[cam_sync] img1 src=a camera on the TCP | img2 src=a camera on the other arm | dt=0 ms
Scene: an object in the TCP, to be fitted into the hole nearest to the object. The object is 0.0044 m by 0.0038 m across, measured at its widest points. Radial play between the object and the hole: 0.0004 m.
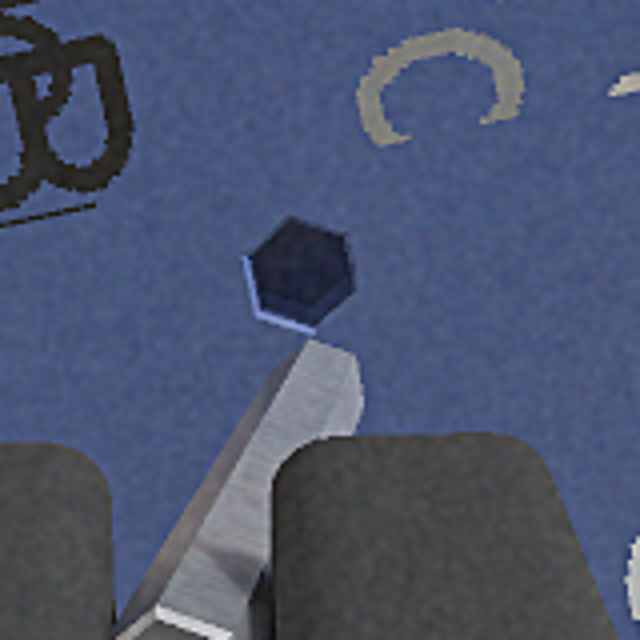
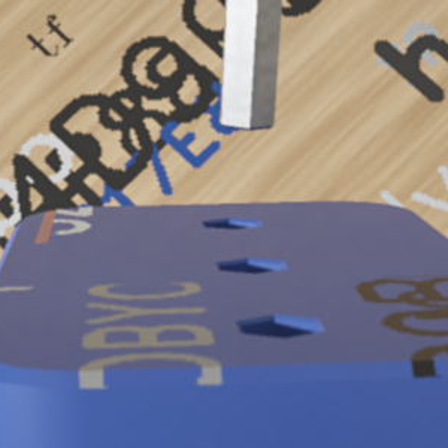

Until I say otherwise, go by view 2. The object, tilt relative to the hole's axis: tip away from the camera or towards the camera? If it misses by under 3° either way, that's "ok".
Away

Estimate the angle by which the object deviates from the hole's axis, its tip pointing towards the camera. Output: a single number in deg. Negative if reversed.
-6

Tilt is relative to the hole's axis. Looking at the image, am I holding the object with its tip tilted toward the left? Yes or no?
Yes

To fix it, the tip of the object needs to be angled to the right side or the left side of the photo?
It needs to be angled to the right side.

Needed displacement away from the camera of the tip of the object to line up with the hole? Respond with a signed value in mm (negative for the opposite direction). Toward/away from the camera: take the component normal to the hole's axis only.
-3

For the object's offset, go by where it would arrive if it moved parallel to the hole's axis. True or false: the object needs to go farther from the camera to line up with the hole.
False
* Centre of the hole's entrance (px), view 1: (301, 275)
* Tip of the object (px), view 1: (318, 386)
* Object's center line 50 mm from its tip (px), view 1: (221, 584)
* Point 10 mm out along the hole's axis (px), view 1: (304, 318)
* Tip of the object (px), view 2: (246, 125)
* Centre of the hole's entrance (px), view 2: (251, 265)
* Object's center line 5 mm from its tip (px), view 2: (250, 56)
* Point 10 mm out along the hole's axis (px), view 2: (250, 127)
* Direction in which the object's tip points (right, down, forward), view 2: [-0.05, 0.91, 0.40]
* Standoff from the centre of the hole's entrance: 10 mm
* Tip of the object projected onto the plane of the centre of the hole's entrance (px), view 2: (247, 257)
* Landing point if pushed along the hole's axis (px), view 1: (315, 341)

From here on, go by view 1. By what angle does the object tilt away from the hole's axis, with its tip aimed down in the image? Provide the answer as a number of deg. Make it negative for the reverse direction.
6
